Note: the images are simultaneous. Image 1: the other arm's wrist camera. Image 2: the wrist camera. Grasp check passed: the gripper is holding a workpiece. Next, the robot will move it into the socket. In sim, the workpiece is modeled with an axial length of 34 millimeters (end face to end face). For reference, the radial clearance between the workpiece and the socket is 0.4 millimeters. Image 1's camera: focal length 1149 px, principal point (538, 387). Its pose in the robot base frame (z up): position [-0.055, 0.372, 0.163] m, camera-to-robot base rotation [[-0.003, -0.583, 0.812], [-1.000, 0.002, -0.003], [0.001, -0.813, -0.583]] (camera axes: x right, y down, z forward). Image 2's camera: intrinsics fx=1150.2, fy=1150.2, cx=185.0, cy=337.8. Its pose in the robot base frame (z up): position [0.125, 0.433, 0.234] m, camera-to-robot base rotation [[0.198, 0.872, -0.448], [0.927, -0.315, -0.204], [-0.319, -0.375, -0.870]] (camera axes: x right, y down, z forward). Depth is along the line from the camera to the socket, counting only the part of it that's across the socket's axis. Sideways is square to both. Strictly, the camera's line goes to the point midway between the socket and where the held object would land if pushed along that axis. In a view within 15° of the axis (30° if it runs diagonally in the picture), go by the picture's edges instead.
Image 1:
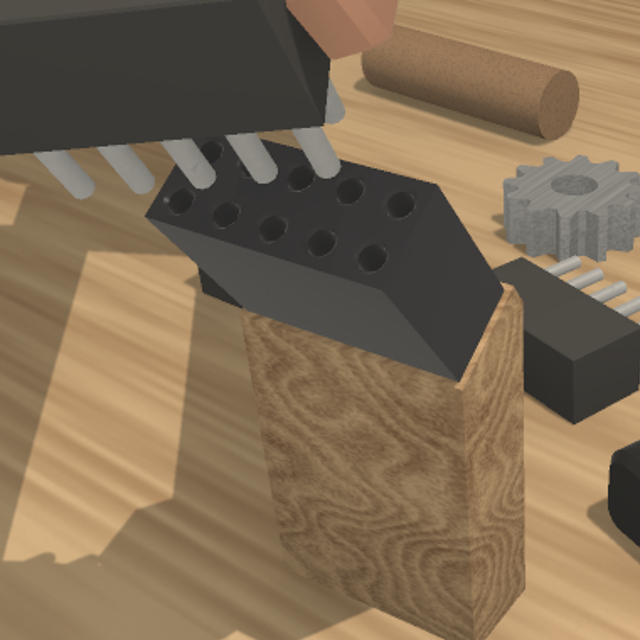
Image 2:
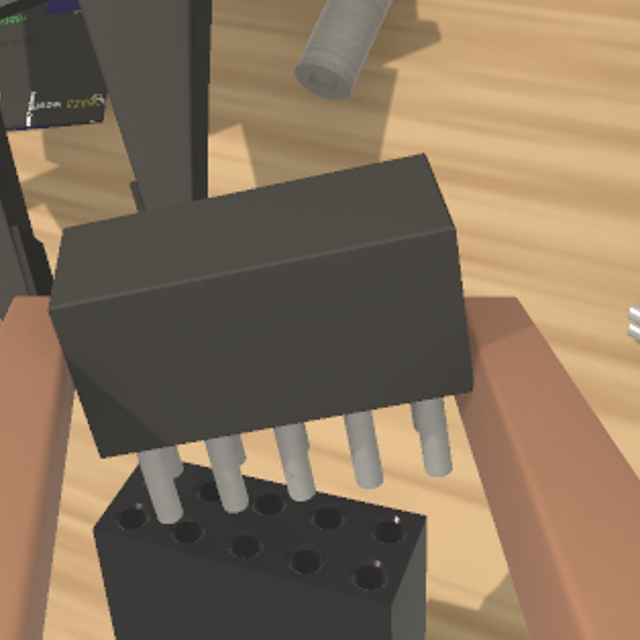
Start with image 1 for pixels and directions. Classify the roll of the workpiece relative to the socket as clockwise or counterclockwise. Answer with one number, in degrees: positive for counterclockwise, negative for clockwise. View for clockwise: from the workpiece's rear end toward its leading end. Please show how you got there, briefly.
Across its leading end, its midline runs from (77, 163) to (342, 139)
Matched to the socket, that would run from (98, 114) to (325, 190)
So it's rolled about 25° counterclockwise
Answer: 25

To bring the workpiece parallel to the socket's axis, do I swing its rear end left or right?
left

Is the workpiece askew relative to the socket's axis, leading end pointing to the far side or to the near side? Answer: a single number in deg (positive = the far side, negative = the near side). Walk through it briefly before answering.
If it were straight, the workpiece would be seen about 47° from end-on
It's seen about 43° from end-on
Its rear end leans 47 - 43 = 4° to the near side, so its leading end points to the far side
Answer: 4

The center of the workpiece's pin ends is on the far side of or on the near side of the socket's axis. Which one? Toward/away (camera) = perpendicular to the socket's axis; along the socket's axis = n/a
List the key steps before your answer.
Image 1: leading end at (207, 151), socket at (285, 201)
Image 2: leading end at (299, 469), socket at (257, 522)
Let g be the gap along the axis, d the offset away from image 1's camera, and s the offset to the right in image 1
s ≈ -3.1 mm
In image 1 it looks 10.6 mm out along the axis: 0.69 g + 0.73 d + 0.01 s = 10.6
In image 2 it looks 5.8 mm out along the axis: 0.72 g - 0.54 d - 0.43 s = 5.8
Solving: g = 10.0 mm, d = 5.1 mm
Answer: far side
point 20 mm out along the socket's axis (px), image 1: (204, 108)
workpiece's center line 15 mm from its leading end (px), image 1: (153, 74)
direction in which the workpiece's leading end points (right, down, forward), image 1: [0.15, 0.40, 0.91]
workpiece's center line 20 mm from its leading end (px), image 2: (268, 335)
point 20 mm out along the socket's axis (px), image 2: (245, 398)
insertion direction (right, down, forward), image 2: [0.11, 0.82, 0.56]
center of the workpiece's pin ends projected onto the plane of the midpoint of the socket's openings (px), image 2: (303, 530)
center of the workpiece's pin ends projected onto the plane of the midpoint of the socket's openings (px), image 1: (247, 194)

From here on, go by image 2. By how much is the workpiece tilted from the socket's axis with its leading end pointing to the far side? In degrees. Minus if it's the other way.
0
